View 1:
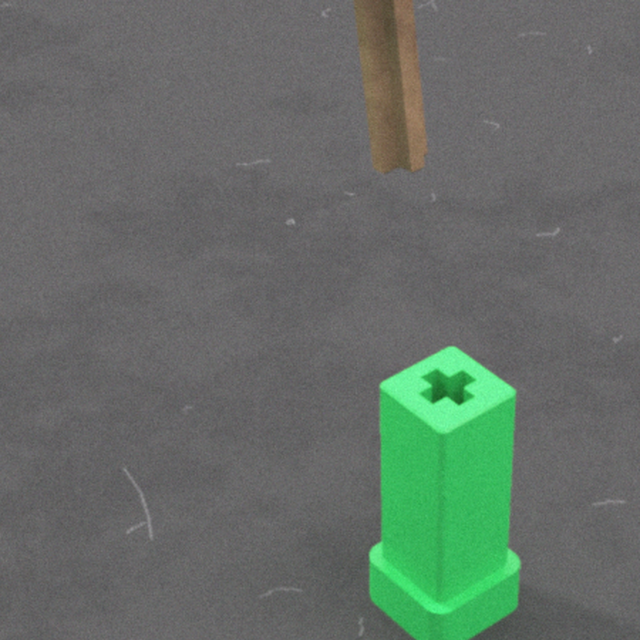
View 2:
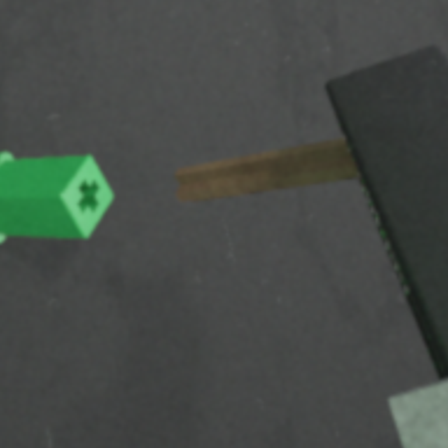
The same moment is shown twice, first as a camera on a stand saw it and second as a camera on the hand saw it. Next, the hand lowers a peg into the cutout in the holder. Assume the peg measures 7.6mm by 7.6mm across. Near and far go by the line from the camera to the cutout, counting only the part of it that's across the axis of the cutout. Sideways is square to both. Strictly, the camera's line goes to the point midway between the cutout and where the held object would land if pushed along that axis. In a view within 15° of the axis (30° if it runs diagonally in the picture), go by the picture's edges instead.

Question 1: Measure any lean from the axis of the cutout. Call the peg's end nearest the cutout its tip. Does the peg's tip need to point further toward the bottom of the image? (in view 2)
No
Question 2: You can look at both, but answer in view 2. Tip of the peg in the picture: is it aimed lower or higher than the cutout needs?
lower
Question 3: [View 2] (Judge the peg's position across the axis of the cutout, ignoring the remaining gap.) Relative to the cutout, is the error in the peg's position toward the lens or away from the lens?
Toward the lens
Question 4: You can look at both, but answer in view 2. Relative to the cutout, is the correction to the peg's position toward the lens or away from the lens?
Away from the lens
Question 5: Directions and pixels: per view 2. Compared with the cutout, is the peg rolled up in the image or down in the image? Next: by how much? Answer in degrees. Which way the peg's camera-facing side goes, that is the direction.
up, 1°
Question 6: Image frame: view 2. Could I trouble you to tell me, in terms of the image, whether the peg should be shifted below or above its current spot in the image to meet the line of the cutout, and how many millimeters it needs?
Below, 2.1 mm
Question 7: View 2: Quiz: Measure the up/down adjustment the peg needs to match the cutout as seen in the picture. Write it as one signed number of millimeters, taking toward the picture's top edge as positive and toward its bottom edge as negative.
-2.1 mm
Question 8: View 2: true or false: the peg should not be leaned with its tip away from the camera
true
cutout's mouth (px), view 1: (447, 386)
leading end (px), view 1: (400, 163)
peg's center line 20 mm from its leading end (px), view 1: (385, 23)
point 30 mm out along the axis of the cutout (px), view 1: (451, 215)
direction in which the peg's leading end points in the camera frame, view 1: [0.12, 0.82, 0.56]
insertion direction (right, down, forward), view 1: [0.02, 0.76, 0.65]
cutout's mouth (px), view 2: (88, 196)
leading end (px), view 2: (183, 185)
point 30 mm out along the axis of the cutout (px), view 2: (179, 195)
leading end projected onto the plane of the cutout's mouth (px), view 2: (70, 187)
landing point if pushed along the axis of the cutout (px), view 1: (401, 375)
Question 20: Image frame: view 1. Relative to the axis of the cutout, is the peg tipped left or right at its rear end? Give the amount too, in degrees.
left, 6°
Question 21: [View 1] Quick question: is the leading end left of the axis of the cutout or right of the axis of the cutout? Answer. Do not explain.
left
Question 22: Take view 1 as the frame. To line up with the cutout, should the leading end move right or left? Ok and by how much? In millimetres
right, 6.8 mm
